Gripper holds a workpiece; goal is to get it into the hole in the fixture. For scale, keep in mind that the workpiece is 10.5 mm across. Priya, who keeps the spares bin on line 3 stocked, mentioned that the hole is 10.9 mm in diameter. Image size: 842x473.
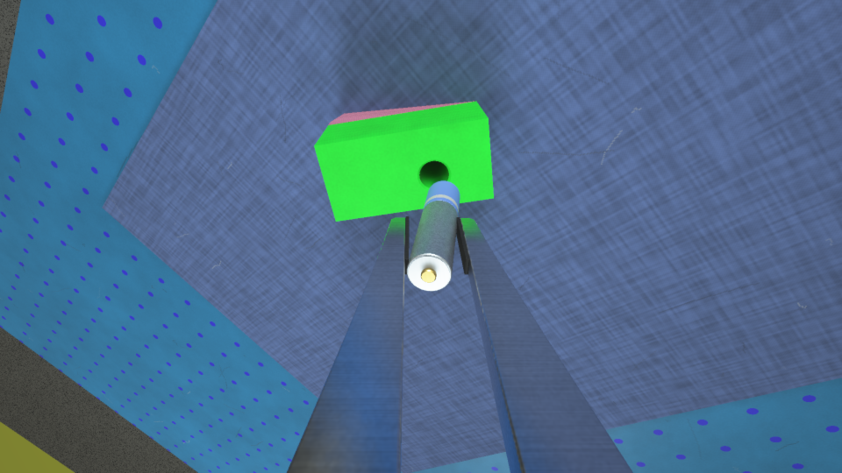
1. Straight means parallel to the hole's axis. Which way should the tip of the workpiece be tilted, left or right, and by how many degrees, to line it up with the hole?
Left, 9 degrees
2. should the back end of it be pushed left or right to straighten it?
right
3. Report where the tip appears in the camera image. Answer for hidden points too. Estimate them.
(443, 195)
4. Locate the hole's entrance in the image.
(434, 175)
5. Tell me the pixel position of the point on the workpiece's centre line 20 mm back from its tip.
(438, 224)
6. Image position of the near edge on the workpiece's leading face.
(441, 181)
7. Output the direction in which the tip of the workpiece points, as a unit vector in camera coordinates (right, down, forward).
[0.14, -0.49, 0.86]
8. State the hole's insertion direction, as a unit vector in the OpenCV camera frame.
[-0.01, -0.49, 0.87]
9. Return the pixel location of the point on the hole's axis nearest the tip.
(437, 197)
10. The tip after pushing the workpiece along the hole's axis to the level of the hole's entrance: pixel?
(439, 173)
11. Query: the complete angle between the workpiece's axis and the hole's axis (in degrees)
9
